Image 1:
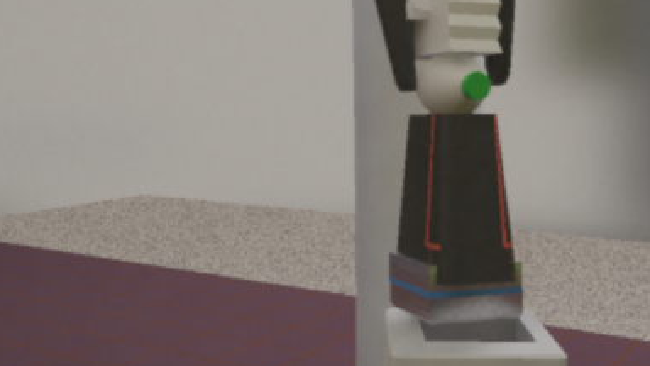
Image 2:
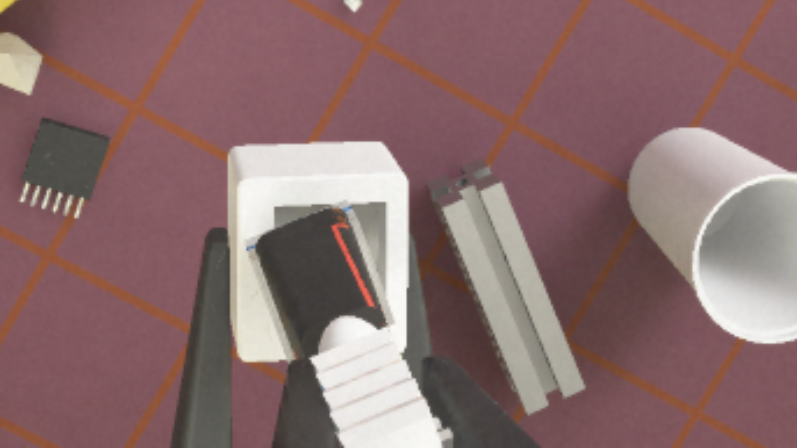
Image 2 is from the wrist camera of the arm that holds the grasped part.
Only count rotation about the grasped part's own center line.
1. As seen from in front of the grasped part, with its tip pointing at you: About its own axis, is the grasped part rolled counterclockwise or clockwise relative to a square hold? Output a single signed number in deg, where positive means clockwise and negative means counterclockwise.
20
